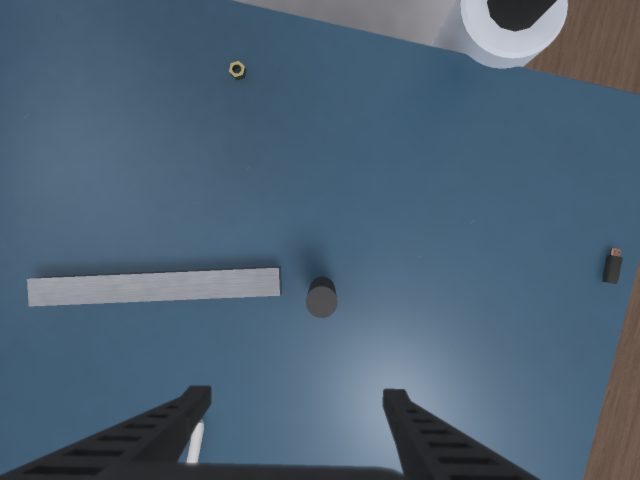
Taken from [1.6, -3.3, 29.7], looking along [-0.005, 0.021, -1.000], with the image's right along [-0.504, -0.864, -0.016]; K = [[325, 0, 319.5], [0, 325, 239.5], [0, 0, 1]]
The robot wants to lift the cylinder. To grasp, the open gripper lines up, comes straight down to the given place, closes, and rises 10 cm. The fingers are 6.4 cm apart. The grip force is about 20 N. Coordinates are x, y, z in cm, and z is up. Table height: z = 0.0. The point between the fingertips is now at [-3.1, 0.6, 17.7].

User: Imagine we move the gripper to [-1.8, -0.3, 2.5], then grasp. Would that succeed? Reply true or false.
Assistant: true

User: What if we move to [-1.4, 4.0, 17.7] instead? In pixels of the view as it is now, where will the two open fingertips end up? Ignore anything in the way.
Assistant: [113, 401] and [282, 404]

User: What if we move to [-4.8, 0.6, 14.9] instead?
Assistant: [251, 396] and [390, 399]

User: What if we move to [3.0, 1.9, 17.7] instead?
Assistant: [101, 273] and [271, 275]
